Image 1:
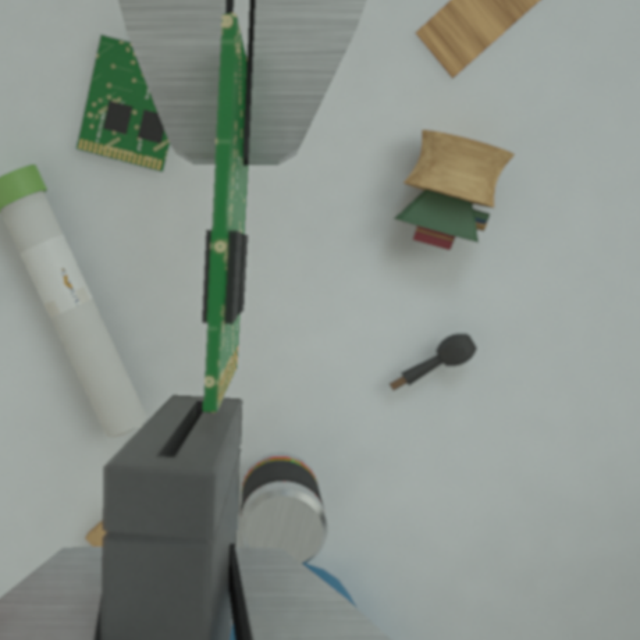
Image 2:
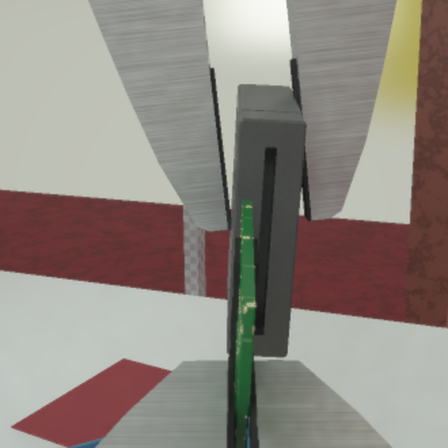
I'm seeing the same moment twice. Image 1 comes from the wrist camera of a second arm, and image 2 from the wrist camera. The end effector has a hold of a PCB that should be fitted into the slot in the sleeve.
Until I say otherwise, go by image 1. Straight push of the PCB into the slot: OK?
Not yet. Shift the PCB 4.5 mm to the left and 8.0 mm nearer to the camera. Then push it straight in.
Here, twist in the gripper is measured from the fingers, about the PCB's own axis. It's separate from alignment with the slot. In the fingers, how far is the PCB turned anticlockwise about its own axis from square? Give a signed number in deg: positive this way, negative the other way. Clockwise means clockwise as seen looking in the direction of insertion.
-3
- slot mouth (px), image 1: (187, 424)
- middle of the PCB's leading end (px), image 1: (223, 387)
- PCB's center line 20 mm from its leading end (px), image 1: (230, 238)
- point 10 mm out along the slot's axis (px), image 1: (190, 346)
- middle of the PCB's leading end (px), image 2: (241, 295)
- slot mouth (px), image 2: (264, 245)
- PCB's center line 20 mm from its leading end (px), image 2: (241, 349)
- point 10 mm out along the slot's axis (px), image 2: (266, 267)
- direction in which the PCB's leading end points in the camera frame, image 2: [0.02, -0.31, 0.95]
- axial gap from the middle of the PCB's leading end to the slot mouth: 3.7 mm
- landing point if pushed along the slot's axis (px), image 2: (241, 287)
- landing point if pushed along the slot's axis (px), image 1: (222, 413)
